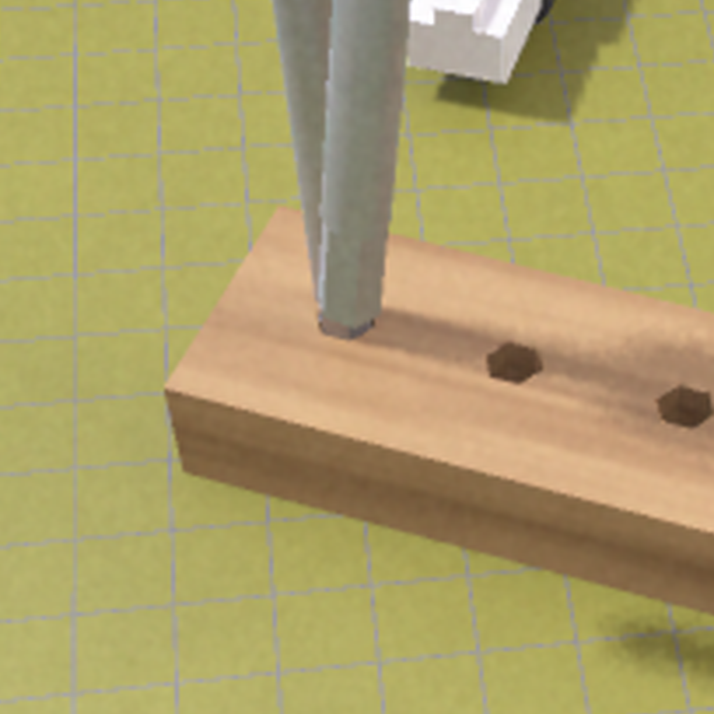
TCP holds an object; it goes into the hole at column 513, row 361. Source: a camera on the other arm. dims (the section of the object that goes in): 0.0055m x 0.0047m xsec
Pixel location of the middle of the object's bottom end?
[349, 306]

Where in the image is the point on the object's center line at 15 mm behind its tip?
[359, 166]

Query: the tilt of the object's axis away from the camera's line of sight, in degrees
44

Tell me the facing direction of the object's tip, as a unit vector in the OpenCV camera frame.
[-0.18, 0.52, 0.84]

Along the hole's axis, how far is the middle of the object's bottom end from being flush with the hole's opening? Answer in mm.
23 mm

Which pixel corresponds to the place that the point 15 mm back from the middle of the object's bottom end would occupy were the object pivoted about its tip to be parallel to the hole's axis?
[330, 158]

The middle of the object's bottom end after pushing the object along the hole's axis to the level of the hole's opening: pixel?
[372, 494]

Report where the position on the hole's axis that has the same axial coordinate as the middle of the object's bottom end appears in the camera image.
[506, 169]

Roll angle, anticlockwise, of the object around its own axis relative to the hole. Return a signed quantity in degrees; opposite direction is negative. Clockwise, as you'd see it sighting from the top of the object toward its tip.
0

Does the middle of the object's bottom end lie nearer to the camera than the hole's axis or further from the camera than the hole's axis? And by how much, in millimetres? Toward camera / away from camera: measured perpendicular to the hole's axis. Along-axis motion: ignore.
16 mm nearer

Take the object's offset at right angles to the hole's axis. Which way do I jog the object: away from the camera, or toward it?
away

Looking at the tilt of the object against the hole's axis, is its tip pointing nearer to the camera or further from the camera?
Further

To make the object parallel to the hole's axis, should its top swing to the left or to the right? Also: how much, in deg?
8 degrees left

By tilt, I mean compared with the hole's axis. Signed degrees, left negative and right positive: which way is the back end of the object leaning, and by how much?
+8°
